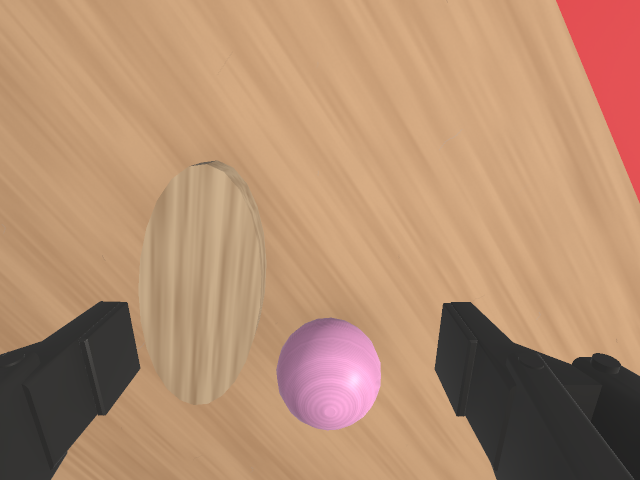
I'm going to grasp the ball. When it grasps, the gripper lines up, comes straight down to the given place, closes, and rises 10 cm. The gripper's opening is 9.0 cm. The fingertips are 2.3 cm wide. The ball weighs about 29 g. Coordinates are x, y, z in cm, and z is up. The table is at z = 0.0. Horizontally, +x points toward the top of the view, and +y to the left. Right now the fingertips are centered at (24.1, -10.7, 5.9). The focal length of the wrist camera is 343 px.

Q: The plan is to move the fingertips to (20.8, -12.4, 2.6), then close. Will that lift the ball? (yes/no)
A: yes

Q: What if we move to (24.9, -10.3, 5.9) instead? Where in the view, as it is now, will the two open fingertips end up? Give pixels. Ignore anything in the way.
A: (118, 314) and (428, 315)

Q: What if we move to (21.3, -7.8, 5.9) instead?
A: (61, 411) and (339, 412)

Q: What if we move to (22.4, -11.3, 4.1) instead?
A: (186, 346) and (433, 346)

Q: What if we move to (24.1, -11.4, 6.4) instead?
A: (153, 344) and (468, 345)

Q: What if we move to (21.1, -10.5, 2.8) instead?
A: (183, 354) and (400, 355)

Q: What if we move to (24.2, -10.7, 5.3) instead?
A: (145, 322) and (431, 323)

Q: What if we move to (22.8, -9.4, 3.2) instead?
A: (144, 323) and (377, 324)
